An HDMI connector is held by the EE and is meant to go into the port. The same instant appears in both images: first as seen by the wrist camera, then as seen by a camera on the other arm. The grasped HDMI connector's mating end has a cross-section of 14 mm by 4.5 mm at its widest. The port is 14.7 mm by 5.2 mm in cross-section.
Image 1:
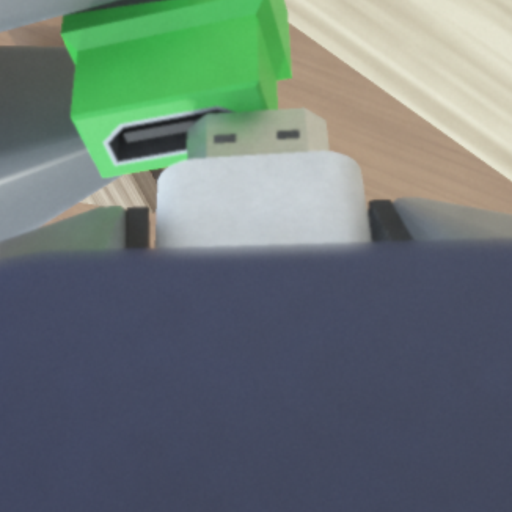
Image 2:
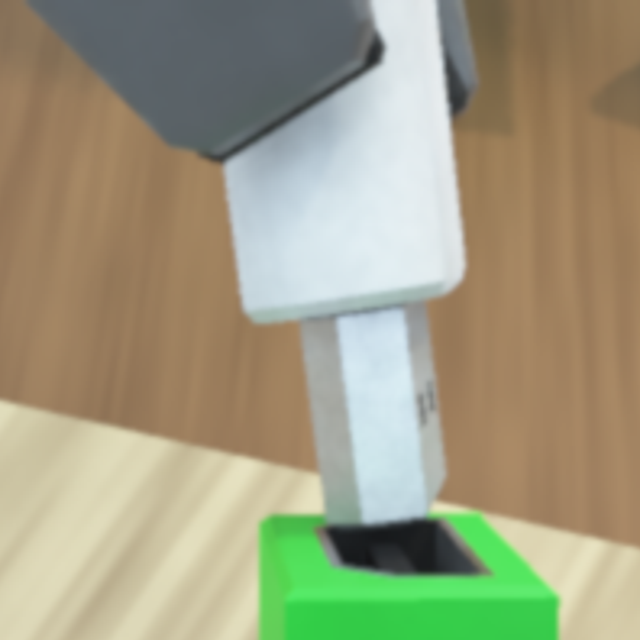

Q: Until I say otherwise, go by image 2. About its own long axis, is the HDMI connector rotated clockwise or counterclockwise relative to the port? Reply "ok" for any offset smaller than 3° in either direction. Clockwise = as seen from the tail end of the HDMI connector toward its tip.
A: Clockwise

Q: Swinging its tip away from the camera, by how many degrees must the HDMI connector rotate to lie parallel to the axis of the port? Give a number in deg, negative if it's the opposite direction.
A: +1

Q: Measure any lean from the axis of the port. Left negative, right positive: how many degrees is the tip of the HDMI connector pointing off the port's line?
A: 8°

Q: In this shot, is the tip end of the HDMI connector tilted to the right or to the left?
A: It's tilted to the right.

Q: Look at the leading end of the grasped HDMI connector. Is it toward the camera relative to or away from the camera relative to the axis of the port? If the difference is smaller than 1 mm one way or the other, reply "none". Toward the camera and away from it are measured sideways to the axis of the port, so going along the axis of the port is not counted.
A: Away

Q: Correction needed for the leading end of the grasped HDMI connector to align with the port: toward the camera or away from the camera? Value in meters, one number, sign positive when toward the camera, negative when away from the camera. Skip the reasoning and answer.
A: +0.0083
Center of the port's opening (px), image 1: (176, 134)
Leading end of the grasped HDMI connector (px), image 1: (256, 126)
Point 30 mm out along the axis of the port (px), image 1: (171, 388)
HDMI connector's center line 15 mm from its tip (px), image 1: (261, 229)
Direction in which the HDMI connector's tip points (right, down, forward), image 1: [0.06, -0.69, 0.72]
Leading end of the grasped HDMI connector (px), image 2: (387, 506)
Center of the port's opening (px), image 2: (395, 546)
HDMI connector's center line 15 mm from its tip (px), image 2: (344, 159)
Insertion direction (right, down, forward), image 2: [0.01, 0.96, 0.29]
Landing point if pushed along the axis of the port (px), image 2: (387, 517)
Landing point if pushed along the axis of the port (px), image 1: (256, 123)

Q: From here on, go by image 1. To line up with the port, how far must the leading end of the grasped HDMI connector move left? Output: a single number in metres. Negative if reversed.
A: +0.0082

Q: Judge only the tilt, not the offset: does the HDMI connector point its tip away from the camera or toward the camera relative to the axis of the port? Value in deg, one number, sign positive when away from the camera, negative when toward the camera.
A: +8

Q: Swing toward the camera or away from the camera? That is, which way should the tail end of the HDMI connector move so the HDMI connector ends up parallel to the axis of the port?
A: Away
